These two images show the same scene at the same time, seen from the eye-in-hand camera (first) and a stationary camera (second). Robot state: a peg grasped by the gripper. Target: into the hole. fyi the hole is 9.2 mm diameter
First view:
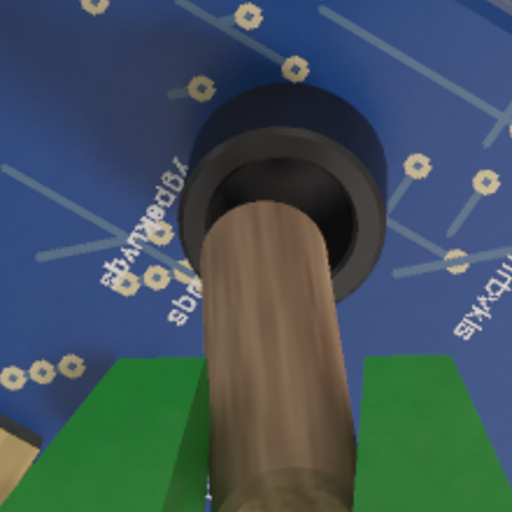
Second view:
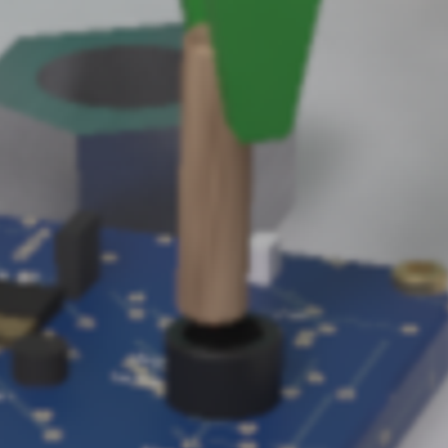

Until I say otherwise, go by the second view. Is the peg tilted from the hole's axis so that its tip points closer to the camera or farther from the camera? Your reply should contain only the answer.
Farther

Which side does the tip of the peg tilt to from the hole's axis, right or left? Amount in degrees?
Left, 1 degree

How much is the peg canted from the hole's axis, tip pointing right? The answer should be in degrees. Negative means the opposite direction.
-1

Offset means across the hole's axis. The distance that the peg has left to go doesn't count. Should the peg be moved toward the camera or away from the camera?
toward the camera

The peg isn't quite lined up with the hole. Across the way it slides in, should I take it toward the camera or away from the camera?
toward

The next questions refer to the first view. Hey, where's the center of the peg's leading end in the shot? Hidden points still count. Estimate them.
[263, 254]

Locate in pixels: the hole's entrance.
[281, 226]

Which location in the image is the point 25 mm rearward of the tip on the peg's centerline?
[283, 455]

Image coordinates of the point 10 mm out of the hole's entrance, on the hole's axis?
[272, 296]

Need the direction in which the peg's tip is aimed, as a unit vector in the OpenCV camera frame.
[-0.09, -0.34, 0.94]

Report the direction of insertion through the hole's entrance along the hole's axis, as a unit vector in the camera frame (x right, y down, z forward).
[0.01, -0.34, 0.94]

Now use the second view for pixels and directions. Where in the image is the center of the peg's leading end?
[212, 309]

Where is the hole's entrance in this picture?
[223, 330]

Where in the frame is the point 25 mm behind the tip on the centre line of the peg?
[218, 107]

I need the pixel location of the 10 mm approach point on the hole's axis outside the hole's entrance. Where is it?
[223, 247]

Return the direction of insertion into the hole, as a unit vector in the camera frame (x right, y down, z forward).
[0.04, 0.92, 0.39]

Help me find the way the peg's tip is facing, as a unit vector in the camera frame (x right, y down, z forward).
[0.02, 0.88, 0.48]

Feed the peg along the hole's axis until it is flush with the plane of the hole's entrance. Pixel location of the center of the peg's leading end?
[212, 327]

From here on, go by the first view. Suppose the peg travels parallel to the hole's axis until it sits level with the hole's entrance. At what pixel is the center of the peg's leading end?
[265, 239]

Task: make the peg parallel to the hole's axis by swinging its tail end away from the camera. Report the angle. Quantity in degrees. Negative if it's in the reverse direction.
+1
